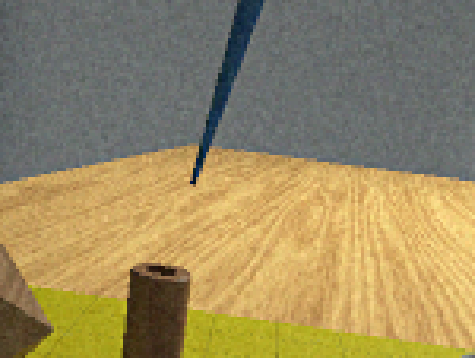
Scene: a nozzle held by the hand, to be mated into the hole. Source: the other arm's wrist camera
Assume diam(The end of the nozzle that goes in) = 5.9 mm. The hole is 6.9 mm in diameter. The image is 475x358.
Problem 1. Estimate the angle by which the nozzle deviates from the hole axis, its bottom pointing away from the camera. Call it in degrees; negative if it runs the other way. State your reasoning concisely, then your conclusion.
If it were straight, the nozzle would be seen about 83° from end-on
It's seen about 80° from end-on
Its upper end leans 83 - 80 = 3° closer to the camera, so its bottom points farther from the camera
Answer: 3
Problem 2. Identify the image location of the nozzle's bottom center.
(192, 184)
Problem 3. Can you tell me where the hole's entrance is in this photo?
(161, 270)
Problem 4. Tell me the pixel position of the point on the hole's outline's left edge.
(144, 268)
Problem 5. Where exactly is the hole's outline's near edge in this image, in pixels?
(160, 274)
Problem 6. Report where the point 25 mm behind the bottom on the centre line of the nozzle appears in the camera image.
(235, 50)
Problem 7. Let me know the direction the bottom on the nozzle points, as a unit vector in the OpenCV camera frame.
[-0.29, 0.89, 0.35]
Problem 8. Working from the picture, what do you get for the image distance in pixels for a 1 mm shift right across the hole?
4.9
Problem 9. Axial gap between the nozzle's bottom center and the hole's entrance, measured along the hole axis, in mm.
18.7 mm
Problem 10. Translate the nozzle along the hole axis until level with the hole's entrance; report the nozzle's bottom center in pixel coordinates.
(181, 279)
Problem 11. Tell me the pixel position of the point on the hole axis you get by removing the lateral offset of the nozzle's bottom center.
(171, 178)
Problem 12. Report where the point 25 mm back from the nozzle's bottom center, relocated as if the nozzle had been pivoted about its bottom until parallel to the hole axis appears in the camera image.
(209, 45)
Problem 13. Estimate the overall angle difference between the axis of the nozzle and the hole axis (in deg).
11°
